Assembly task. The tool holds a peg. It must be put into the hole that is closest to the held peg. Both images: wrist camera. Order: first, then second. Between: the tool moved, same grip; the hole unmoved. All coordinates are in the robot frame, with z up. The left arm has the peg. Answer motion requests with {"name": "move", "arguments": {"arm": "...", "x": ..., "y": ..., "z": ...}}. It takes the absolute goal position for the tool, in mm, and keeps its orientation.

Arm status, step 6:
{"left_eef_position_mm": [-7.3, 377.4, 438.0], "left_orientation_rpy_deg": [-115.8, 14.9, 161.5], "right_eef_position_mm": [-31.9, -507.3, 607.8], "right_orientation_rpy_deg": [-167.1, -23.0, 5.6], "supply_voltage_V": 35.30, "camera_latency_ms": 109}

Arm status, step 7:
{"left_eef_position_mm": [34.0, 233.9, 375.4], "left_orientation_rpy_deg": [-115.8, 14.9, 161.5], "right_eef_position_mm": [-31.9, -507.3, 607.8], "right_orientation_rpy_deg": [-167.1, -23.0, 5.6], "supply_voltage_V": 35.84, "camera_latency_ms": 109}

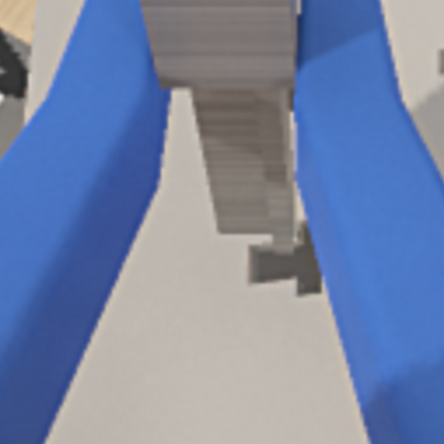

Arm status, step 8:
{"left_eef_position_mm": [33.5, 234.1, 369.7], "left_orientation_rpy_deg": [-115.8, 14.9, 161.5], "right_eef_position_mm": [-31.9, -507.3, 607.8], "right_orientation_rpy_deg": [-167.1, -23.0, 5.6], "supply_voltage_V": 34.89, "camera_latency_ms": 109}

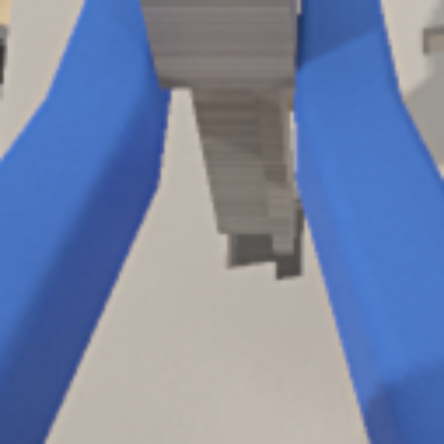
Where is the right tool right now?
[-31.9, -507.3, 607.8]
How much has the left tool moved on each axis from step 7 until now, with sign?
[-0.5, 0.2, -5.7]
